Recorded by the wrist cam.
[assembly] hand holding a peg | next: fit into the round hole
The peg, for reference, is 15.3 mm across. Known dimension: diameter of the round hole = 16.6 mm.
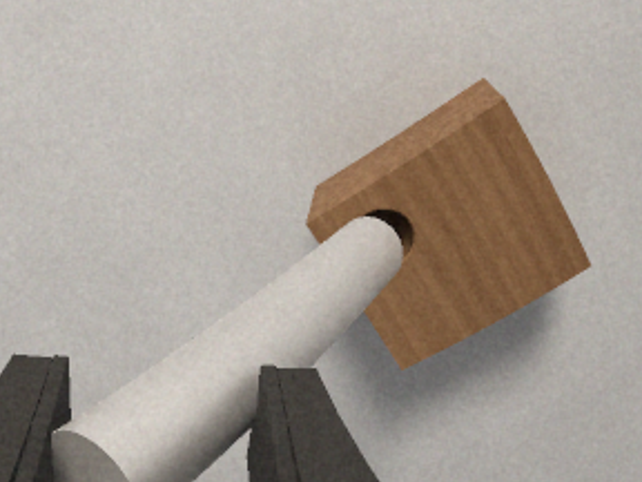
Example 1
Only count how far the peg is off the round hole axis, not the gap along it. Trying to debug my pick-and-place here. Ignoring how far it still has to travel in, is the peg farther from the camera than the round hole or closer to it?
Closer
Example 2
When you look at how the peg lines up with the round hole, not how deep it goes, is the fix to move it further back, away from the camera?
Yes
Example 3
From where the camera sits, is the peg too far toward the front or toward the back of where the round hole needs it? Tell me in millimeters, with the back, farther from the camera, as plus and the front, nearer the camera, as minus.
-12 mm
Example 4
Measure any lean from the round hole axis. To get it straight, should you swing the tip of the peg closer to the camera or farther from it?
closer
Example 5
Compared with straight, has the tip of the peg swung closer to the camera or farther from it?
farther
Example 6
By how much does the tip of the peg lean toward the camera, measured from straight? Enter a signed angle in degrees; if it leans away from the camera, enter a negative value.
-4°
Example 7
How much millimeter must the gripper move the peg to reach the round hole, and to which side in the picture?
3 mm to the right
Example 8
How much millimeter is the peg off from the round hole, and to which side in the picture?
3 mm to the left
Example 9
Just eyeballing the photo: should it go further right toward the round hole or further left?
It should go further right.
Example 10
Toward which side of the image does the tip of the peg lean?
Right
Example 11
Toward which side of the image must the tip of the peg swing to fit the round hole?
Left
